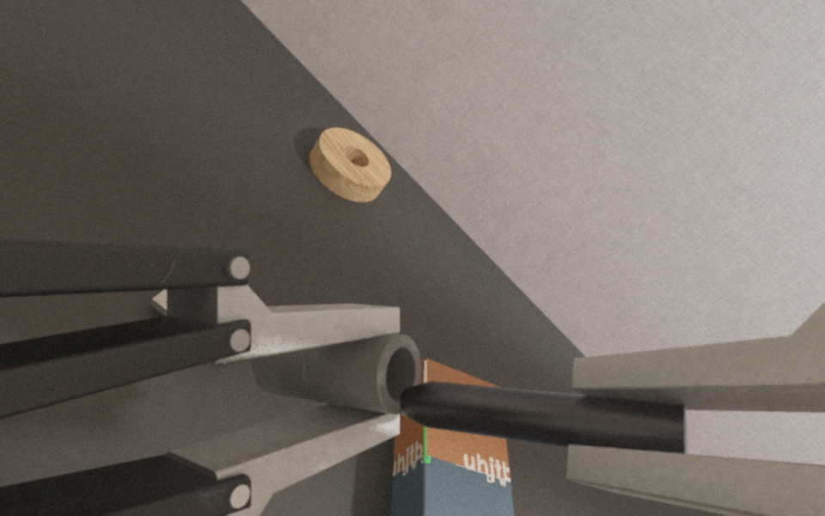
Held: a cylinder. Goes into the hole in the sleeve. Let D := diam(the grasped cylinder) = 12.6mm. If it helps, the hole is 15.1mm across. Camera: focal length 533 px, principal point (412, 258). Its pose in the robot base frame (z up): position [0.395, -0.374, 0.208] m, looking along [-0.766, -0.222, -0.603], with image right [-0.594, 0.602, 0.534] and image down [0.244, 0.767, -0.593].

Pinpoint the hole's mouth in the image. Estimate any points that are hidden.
(401, 374)
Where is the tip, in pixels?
(406, 401)
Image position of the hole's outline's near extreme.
(386, 371)
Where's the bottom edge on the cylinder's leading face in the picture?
(405, 415)
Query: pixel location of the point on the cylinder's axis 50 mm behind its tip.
(587, 422)
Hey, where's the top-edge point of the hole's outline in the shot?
(404, 347)
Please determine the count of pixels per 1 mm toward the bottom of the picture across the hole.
3.6
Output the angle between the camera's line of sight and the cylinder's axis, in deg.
61°
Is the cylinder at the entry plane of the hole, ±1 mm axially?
yes
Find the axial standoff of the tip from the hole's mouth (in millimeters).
0.3 mm
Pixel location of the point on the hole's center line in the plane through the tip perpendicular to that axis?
(402, 374)
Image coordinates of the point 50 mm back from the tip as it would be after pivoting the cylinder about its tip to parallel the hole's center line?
(584, 427)
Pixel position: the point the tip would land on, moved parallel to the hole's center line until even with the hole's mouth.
(405, 401)
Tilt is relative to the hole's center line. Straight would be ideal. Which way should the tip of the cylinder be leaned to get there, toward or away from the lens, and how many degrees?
Away from the lens, 3°
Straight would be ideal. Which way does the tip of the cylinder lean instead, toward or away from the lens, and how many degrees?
Toward the lens, 3°
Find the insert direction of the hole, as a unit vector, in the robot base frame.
[0.09, -0.61, -0.79]
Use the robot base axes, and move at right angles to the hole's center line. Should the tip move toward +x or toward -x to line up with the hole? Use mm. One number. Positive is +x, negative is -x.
0.1
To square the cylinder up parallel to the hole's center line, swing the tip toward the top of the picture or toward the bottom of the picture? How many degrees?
up, 1°
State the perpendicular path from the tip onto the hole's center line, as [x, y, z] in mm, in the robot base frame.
[0.1, -6.6, 5.2]
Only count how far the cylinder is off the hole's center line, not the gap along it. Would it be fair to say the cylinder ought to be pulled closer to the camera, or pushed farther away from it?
pulled
